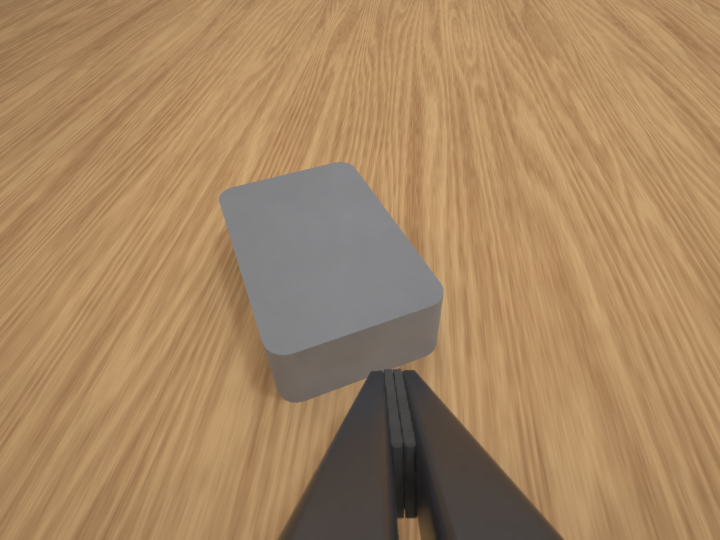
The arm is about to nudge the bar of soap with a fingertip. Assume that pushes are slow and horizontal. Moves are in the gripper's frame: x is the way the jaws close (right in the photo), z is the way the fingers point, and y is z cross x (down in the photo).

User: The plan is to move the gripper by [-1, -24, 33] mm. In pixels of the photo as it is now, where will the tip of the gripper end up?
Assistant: [383, 288]

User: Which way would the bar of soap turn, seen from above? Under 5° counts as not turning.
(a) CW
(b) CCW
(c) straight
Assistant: b

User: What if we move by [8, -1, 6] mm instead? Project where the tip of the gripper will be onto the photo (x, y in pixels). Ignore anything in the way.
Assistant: [418, 385]

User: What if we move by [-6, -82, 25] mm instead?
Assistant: [366, 113]
